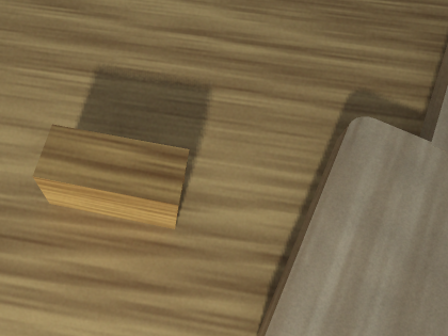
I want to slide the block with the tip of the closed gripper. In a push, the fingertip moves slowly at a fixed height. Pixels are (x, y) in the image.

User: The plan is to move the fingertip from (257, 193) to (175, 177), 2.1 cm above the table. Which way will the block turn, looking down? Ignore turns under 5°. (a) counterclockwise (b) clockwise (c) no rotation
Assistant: c
